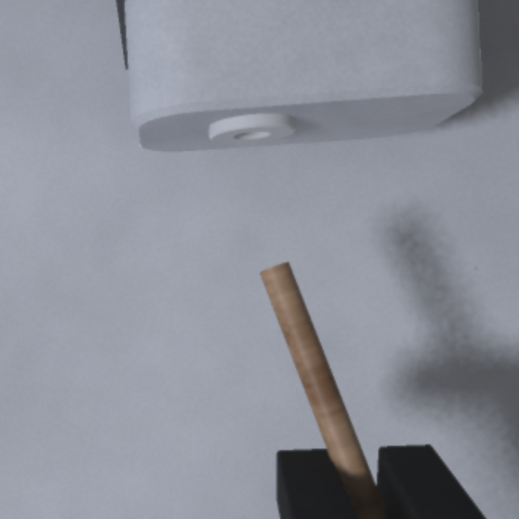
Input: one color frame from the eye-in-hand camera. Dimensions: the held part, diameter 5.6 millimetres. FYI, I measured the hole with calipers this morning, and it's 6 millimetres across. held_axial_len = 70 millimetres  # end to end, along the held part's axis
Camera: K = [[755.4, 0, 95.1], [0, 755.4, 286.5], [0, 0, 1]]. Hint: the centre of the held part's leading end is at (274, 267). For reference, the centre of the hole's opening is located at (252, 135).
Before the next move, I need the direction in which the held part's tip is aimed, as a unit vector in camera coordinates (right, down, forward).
[-0.32, -0.93, 0.16]
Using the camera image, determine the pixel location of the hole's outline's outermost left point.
(236, 137)
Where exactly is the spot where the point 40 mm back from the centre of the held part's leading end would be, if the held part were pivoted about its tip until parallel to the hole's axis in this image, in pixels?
(286, 488)
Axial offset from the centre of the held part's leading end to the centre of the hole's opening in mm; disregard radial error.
26 mm
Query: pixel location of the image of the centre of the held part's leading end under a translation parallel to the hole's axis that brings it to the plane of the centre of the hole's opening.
(265, 124)
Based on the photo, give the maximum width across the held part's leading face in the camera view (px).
31 px
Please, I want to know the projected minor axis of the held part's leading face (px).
3 px
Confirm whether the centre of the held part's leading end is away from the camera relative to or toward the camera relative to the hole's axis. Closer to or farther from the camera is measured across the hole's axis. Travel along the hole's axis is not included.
toward
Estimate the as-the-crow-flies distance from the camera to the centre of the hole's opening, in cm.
15.2 cm
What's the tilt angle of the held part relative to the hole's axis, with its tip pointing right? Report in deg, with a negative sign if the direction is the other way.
-17
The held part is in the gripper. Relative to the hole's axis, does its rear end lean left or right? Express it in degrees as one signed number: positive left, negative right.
-17
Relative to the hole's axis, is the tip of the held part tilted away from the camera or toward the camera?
away
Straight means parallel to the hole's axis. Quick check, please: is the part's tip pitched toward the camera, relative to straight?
No
